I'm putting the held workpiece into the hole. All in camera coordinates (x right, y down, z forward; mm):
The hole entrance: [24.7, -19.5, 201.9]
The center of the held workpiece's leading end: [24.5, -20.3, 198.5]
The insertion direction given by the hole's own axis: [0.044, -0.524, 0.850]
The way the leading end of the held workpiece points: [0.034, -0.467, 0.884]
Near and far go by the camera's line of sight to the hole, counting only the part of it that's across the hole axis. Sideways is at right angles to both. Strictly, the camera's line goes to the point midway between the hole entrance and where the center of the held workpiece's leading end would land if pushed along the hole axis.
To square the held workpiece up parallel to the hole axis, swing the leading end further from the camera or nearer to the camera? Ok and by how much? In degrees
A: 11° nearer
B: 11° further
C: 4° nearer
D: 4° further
C
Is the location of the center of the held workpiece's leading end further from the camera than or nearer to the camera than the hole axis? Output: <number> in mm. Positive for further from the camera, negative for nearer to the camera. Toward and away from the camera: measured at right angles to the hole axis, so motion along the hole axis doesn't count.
-2.5
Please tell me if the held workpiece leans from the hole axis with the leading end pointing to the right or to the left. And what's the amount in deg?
Left, 1°
